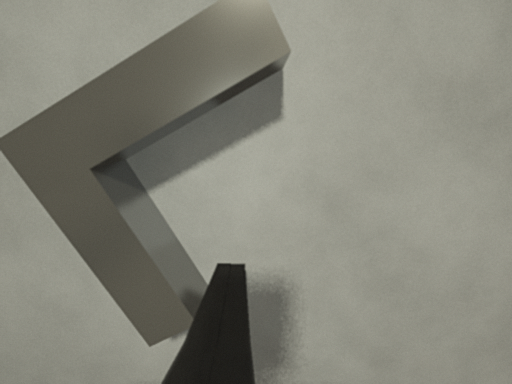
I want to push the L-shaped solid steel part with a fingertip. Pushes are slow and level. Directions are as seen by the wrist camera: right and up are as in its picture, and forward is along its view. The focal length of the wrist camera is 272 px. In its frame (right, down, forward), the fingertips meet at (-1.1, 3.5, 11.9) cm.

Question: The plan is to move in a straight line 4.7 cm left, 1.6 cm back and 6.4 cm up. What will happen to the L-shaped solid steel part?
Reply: It slides along with almost no turn.

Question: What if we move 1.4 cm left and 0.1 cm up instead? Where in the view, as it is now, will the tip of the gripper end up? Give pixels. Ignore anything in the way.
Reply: (200, 268)

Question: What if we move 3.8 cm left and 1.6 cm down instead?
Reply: (144, 307)

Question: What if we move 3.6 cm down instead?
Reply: (231, 354)

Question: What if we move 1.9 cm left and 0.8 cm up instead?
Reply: (188, 253)

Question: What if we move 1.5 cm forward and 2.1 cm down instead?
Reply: (234, 306)
